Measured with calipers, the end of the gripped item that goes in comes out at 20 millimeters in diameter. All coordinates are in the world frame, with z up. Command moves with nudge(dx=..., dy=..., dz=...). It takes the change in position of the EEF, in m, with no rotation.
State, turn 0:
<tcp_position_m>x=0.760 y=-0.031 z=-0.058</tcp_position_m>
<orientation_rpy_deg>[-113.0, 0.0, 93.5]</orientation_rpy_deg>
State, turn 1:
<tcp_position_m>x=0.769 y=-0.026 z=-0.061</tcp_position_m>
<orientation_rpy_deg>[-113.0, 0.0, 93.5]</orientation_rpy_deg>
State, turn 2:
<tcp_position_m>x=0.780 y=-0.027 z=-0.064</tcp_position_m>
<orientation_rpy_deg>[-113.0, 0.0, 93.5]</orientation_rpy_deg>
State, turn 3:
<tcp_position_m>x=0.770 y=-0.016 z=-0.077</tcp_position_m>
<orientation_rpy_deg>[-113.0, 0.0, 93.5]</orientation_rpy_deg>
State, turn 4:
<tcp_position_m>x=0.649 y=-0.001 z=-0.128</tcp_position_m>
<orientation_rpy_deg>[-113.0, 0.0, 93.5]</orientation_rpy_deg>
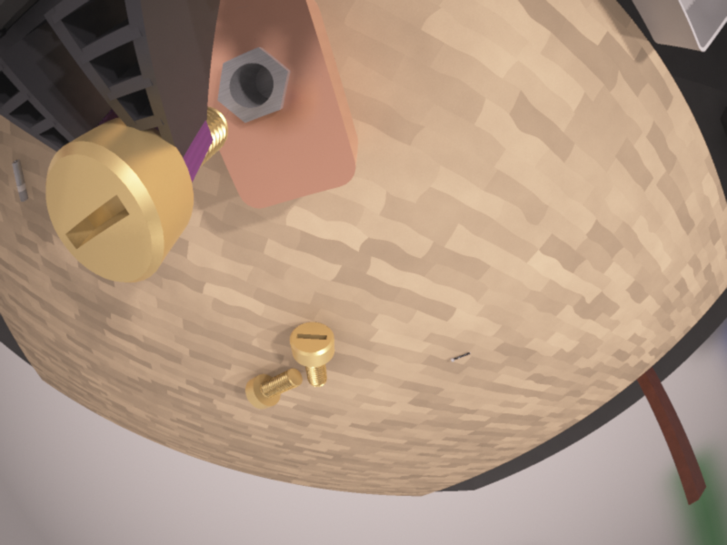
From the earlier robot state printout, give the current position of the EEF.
x=0.649 y=-0.001 z=-0.128
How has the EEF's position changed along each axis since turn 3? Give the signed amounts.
x=-0.121 y=0.015 z=-0.051
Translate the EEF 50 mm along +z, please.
nudge(dx=0.000, dy=0.000, dz=0.050)
